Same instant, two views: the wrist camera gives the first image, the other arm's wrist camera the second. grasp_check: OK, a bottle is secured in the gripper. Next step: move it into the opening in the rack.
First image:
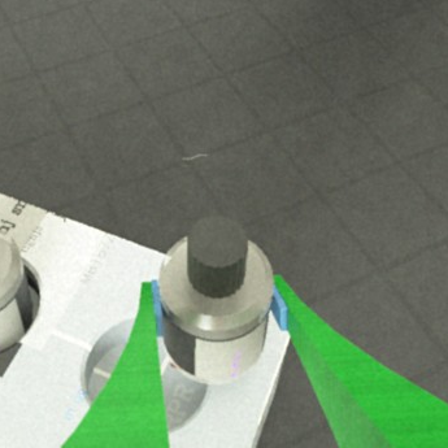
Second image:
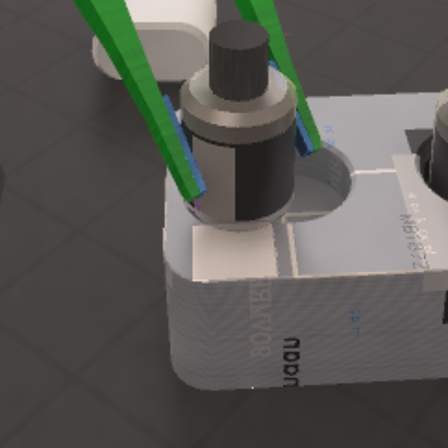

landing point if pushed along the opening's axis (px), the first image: (212, 346)
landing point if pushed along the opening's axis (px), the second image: (238, 213)

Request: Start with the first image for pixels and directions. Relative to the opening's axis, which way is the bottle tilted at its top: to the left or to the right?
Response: left

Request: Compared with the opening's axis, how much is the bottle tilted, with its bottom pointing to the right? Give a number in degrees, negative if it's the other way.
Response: +1.9

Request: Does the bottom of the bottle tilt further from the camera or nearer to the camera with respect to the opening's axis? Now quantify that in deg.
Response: 1.2 degrees further

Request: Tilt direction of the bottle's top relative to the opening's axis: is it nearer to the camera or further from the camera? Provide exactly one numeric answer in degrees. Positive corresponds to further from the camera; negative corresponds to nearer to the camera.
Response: -1.2
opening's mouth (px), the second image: (287, 175)
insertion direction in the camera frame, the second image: [0.01, 0.89, 0.46]
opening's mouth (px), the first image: (146, 370)
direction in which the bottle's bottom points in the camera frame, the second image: [-0.01, 0.90, 0.44]
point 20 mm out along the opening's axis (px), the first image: (145, 329)
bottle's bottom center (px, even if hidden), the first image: (213, 339)
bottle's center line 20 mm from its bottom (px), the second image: (238, 125)
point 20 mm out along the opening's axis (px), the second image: (288, 105)

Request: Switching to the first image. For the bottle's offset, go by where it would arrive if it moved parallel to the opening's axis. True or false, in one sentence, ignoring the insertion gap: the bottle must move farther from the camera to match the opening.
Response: False, it must not move farther from the camera.

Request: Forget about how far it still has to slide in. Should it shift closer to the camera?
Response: Yes
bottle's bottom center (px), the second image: (238, 200)
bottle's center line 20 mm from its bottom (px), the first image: (215, 296)
